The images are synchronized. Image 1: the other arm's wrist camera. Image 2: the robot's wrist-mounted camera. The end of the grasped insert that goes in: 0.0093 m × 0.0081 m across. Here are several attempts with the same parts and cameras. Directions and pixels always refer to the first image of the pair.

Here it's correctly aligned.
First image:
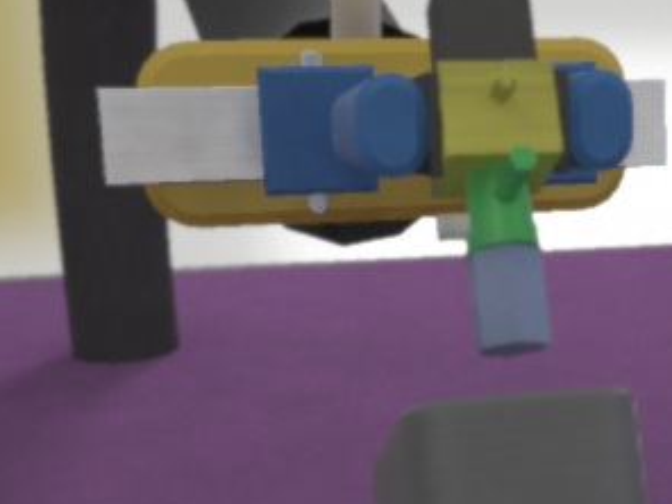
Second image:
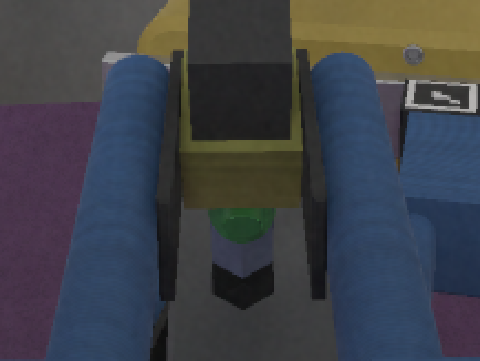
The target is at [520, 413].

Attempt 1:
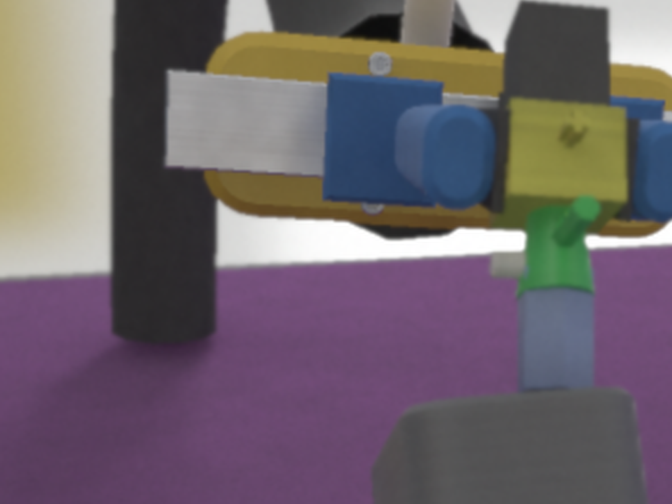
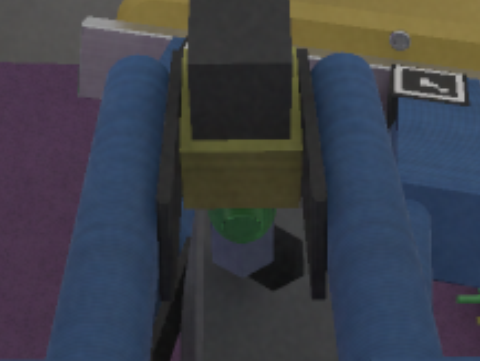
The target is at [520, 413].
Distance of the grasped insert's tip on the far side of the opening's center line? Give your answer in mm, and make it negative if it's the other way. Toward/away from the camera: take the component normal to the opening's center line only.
0.9
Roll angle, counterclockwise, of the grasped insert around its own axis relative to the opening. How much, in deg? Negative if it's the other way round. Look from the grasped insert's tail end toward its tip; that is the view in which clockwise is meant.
0
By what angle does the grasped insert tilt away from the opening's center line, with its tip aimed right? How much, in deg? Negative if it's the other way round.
-7
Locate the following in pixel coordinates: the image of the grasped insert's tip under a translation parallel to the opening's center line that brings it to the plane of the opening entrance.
[557, 410]

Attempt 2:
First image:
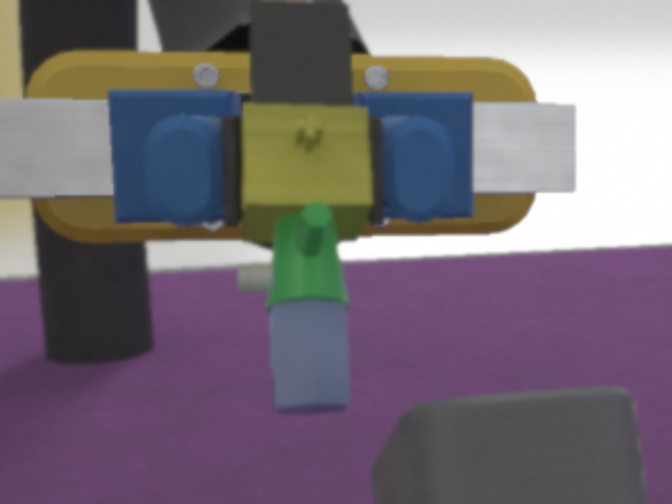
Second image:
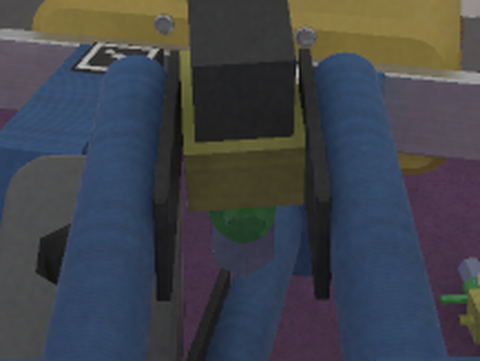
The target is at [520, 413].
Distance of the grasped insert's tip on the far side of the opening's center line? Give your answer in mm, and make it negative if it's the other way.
-2.7
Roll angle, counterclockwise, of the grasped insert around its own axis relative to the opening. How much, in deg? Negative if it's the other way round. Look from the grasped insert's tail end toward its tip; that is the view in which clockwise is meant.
4
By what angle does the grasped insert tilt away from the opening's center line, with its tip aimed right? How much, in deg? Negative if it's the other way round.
-2
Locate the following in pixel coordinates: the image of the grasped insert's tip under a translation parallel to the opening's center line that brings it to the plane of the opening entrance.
[312, 430]

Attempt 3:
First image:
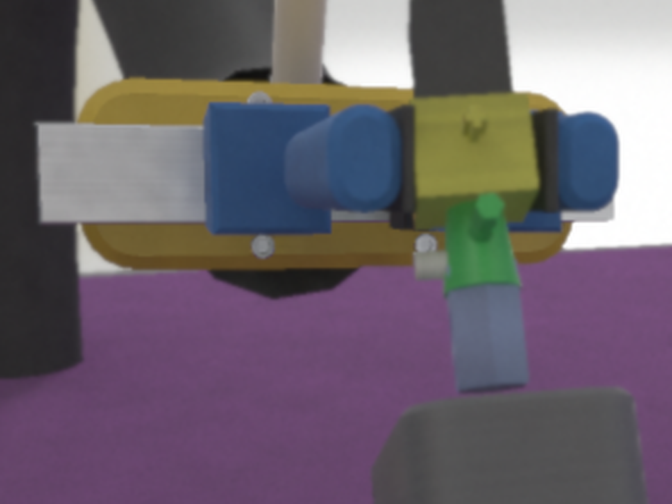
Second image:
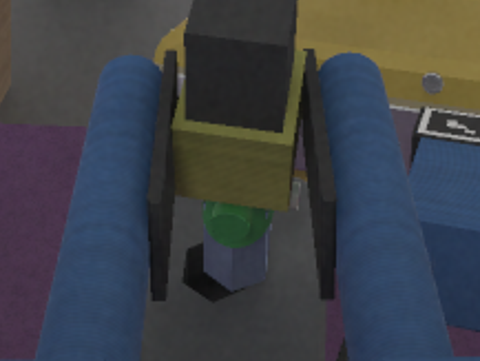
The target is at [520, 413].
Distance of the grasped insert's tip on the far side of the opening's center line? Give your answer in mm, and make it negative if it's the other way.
0.3
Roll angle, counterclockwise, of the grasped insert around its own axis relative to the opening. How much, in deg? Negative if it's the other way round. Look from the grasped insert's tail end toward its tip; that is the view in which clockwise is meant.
-4
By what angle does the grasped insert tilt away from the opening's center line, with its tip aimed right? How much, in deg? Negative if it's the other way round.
0
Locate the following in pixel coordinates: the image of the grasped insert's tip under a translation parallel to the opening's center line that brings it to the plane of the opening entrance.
[495, 416]

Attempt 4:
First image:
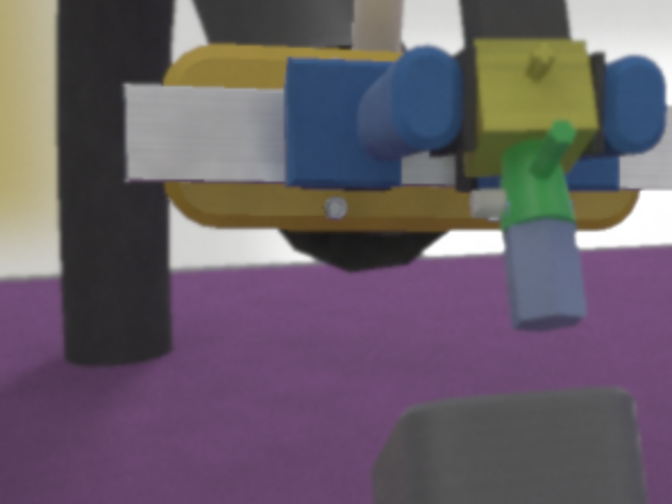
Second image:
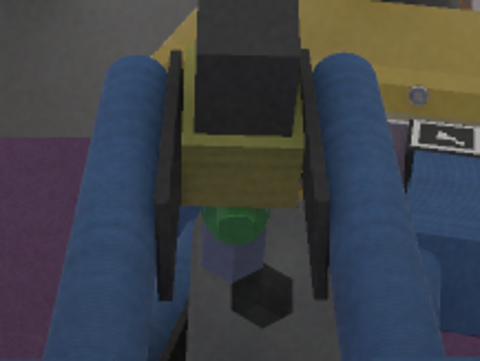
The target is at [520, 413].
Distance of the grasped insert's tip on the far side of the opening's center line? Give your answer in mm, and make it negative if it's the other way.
1.2
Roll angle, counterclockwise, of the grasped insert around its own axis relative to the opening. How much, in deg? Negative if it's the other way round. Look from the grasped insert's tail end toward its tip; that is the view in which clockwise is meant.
1
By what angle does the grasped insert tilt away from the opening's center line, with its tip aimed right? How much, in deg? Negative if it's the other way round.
0
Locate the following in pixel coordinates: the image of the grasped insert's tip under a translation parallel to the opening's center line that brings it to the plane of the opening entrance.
[559, 410]

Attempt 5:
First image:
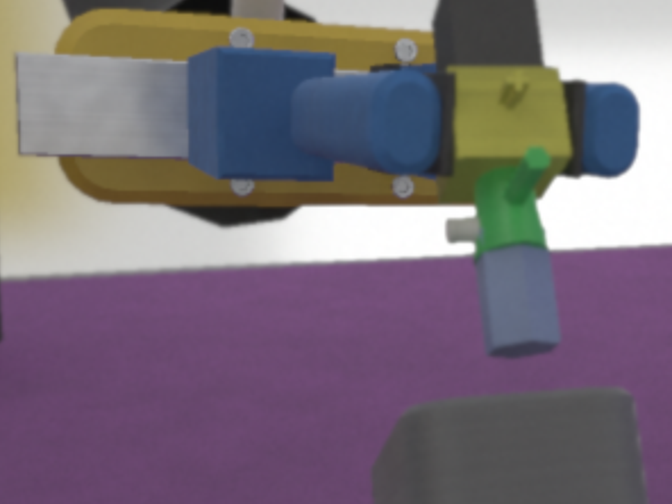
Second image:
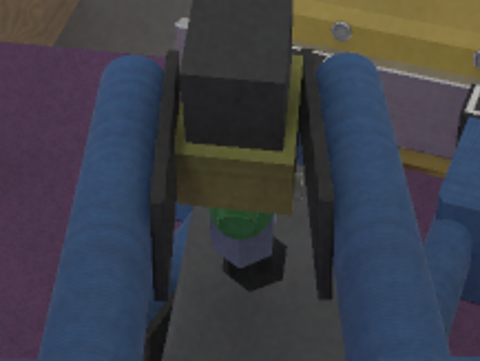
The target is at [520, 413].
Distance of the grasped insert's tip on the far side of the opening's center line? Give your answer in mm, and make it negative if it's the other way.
1.4
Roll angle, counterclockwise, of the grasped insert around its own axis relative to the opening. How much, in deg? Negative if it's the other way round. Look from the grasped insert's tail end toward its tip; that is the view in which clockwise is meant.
2
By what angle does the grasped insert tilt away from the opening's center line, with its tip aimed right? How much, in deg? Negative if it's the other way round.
1
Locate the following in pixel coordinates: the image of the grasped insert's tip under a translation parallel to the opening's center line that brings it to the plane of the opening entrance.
[530, 414]
